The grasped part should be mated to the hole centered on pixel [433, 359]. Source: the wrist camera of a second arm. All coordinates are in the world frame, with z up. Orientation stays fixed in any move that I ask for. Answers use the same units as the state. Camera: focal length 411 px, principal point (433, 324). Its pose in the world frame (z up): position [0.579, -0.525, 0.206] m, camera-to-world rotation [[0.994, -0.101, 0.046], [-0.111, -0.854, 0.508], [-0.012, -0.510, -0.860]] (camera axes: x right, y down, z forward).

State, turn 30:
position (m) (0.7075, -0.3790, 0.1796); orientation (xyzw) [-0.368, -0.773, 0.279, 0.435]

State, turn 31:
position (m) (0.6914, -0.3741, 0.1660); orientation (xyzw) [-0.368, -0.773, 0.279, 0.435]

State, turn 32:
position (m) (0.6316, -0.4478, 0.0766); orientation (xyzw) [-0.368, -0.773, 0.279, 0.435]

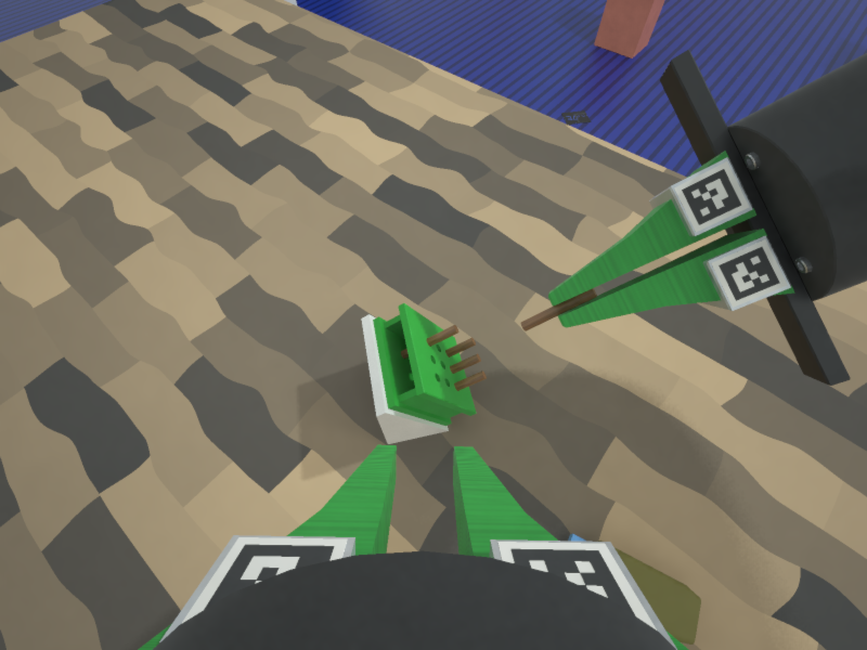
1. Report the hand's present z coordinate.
0.0766 m

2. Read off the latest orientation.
[-0.368, -0.773, 0.279, 0.435]

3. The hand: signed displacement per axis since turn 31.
(-0.0598, -0.0737, -0.0894)
